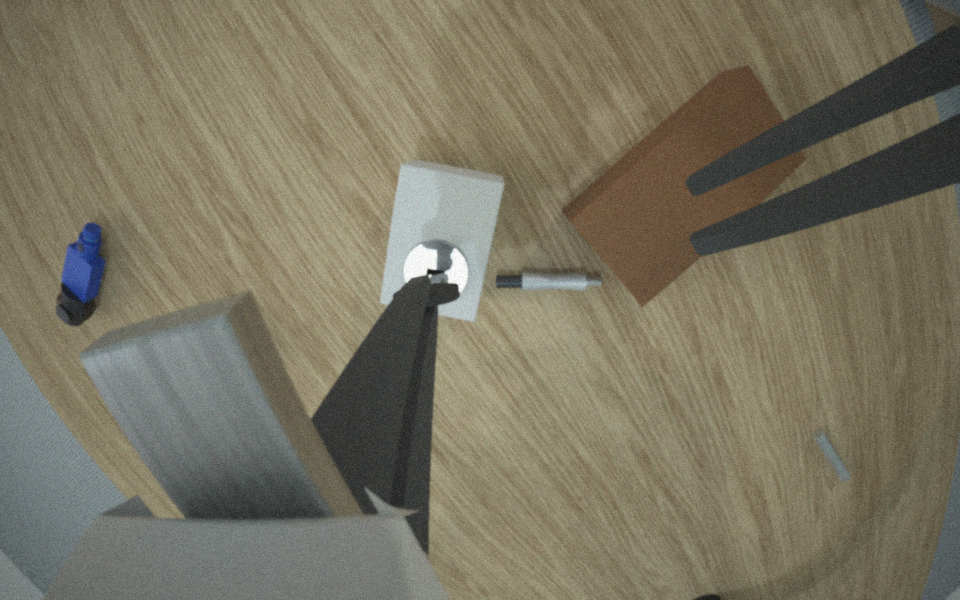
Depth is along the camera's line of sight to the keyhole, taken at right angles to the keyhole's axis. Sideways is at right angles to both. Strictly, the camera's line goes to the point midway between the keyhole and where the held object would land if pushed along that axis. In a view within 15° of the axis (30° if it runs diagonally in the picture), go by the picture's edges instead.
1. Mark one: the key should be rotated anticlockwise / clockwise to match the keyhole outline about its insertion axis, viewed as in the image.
clockwise
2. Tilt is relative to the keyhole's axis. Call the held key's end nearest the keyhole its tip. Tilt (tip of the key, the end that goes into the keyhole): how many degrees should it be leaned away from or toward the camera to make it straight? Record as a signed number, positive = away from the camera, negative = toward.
-6°
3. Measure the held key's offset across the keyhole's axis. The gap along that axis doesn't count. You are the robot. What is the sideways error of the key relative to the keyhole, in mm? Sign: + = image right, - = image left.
+3.2 mm
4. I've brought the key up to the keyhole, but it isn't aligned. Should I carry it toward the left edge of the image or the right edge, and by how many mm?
The left edge, 3.2 mm
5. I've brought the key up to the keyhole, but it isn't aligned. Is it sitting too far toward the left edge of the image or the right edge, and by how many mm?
The right edge, 3.2 mm
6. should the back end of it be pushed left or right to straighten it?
right
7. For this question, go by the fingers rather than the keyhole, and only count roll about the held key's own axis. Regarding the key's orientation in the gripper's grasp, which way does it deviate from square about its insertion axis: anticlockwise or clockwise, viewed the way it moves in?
Clockwise
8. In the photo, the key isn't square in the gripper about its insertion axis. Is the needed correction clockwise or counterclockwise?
Counterclockwise
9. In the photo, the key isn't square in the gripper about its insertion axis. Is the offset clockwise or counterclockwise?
Clockwise
